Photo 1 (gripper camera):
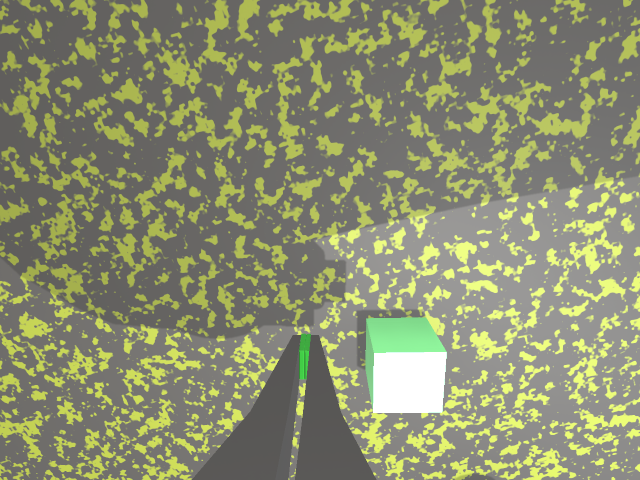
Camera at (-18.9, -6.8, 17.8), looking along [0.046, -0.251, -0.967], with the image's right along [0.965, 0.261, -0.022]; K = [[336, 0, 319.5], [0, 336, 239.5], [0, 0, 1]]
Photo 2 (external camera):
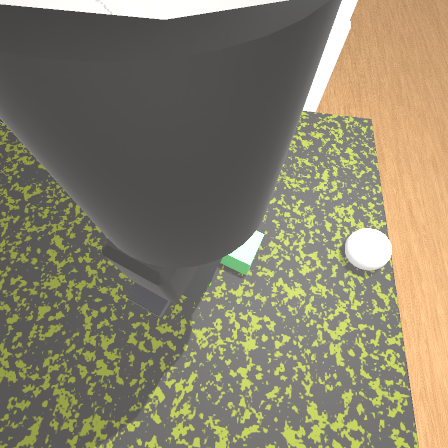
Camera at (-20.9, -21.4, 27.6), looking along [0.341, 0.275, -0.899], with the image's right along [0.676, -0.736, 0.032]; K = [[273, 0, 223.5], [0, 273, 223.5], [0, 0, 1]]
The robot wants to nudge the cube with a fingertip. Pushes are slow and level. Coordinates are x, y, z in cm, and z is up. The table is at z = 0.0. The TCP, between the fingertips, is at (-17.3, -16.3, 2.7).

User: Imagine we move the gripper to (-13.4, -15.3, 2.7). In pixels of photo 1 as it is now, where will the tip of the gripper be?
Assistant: (387, 347)

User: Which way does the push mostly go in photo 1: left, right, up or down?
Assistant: right

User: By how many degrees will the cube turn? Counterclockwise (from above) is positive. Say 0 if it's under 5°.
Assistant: -18
